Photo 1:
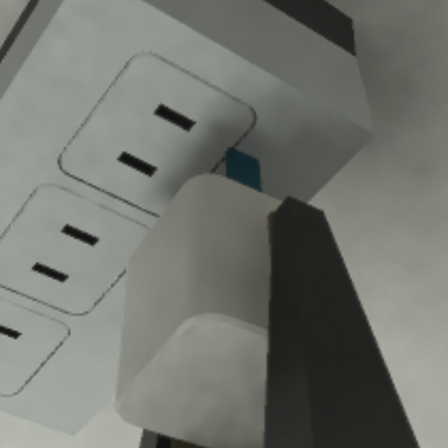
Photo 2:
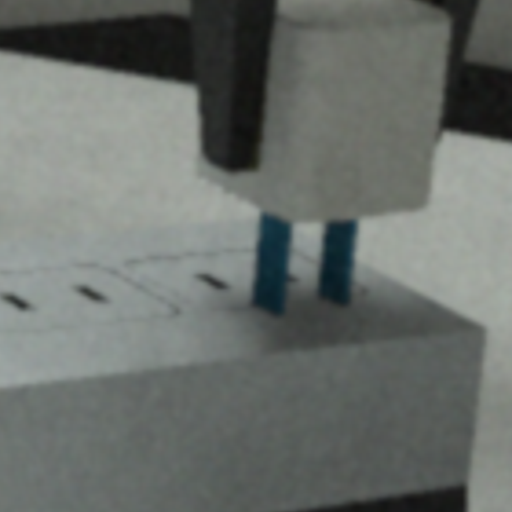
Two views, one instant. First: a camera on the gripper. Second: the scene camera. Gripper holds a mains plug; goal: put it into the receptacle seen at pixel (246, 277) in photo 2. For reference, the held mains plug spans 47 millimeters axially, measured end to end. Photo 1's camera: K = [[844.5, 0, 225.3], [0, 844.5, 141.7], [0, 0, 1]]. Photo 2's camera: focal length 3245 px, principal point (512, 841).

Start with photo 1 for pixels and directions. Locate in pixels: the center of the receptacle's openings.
(155, 141)

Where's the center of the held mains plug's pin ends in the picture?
(224, 177)

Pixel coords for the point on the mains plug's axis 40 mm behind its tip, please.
(231, 356)

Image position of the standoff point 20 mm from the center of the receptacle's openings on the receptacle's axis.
(149, 219)

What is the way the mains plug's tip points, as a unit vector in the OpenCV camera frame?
[-0.03, -0.63, 0.78]

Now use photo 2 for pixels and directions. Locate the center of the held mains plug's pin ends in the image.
(300, 306)

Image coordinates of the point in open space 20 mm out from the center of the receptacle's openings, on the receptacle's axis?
(257, 151)

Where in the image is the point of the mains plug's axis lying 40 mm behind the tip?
(327, 44)

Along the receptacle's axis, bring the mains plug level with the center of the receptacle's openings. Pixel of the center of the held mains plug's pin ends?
(300, 307)

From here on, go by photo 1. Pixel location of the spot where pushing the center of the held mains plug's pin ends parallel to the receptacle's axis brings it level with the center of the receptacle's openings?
(224, 176)

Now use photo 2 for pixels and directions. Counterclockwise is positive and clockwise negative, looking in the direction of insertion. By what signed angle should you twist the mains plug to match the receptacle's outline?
-4°

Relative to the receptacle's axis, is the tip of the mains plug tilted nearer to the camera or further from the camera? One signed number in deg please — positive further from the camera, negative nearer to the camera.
1

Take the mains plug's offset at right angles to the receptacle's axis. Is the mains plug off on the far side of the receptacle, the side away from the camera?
No

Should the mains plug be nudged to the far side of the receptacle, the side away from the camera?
Yes
